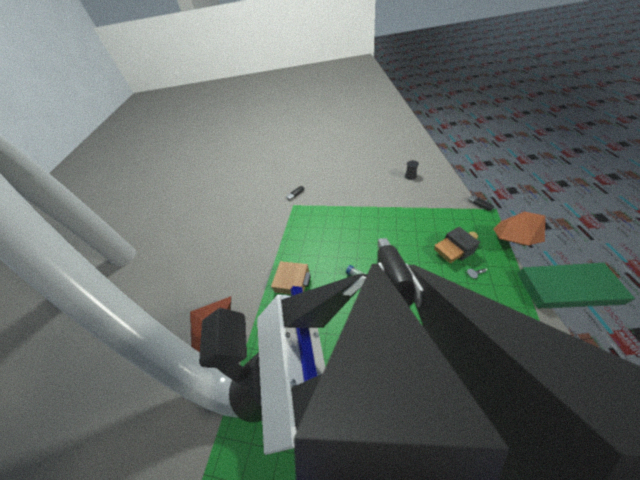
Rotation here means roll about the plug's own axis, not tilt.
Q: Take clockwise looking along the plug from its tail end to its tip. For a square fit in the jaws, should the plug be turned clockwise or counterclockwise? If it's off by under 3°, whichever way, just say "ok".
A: Clockwise
